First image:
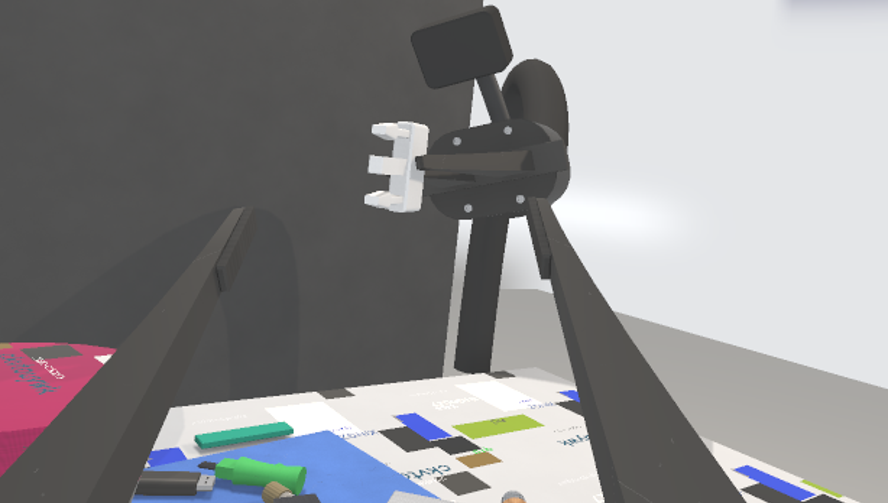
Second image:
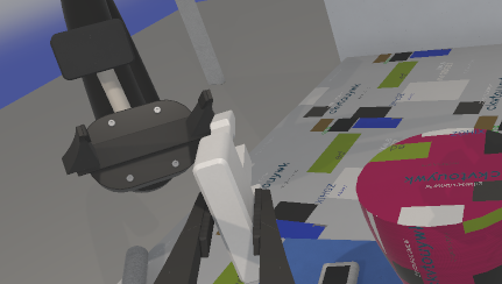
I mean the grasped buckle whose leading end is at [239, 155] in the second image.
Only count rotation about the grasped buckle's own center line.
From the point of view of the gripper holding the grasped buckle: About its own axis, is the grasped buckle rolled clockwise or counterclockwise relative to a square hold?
counterclockwise
